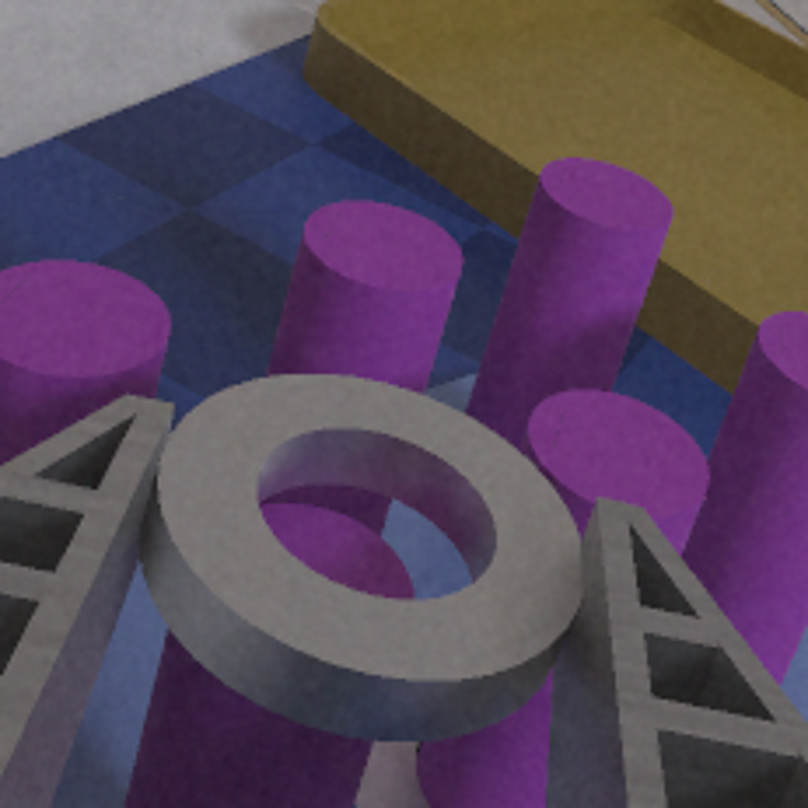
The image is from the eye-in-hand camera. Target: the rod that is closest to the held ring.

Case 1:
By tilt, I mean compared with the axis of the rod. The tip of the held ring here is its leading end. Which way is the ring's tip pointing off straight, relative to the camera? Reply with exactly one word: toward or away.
toward
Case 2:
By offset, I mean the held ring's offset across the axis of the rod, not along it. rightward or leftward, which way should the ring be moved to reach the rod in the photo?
leftward
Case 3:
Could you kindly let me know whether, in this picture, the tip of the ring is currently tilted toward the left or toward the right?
The tip is tilted toward the left.
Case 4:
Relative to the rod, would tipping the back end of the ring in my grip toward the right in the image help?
No
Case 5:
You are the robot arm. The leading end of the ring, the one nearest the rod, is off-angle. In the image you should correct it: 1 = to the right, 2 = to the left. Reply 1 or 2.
1
